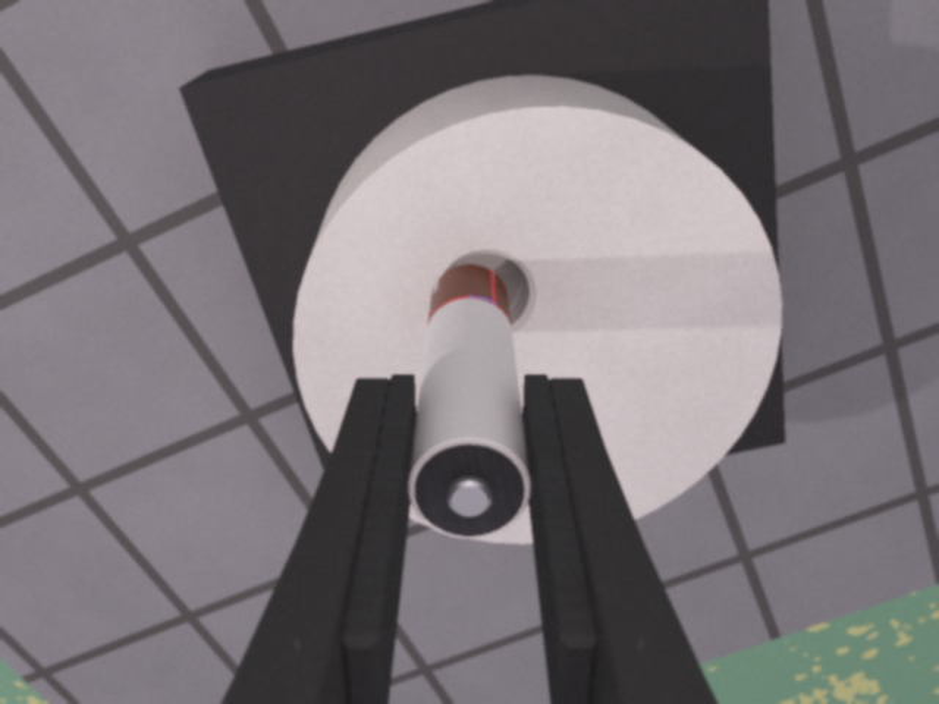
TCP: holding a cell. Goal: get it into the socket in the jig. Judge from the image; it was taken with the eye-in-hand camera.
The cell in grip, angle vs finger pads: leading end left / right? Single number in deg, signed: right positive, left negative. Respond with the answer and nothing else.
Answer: 0
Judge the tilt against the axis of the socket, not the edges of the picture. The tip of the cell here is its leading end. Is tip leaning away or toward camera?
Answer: away
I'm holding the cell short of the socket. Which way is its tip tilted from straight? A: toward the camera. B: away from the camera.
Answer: B
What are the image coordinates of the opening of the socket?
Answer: (486,297)
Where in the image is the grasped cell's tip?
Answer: (469,299)
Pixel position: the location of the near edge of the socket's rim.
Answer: (481,256)
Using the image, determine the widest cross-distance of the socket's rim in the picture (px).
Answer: 88
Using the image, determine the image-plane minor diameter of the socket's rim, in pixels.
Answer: 80
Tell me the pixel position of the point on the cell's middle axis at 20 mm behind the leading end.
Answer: (469,366)
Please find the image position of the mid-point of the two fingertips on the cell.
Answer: (469,408)
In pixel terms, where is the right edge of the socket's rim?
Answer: (530,291)
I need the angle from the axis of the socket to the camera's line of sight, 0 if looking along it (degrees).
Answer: 24
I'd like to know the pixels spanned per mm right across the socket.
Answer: 7.4
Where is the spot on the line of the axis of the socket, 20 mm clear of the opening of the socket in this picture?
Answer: (497,368)
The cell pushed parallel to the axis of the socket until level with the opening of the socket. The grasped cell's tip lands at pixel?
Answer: (469,298)
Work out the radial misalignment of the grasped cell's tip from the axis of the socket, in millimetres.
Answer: 2.3
